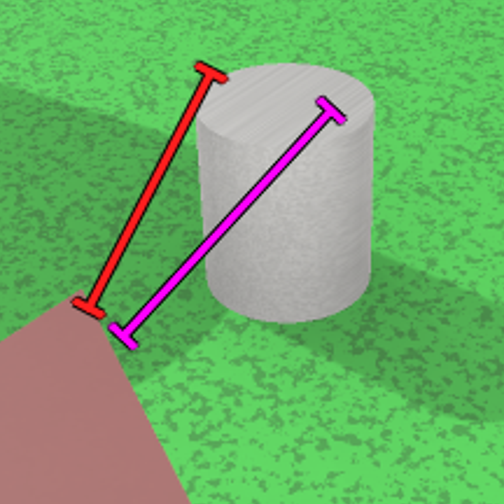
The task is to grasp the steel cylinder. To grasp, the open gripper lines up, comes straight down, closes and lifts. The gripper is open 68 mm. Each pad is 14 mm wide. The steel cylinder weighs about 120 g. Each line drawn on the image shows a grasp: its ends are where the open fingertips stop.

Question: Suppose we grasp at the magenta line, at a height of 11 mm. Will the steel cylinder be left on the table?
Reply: No.
